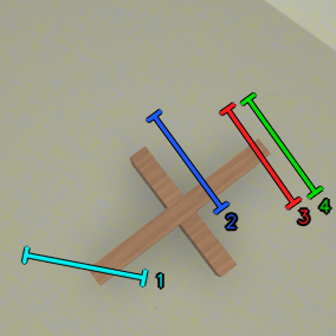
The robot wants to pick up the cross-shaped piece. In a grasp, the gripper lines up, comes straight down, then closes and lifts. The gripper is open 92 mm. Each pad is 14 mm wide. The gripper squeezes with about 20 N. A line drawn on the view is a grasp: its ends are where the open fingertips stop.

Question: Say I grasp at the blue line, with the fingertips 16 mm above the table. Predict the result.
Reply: It's held firmly, and lifts cleanly.
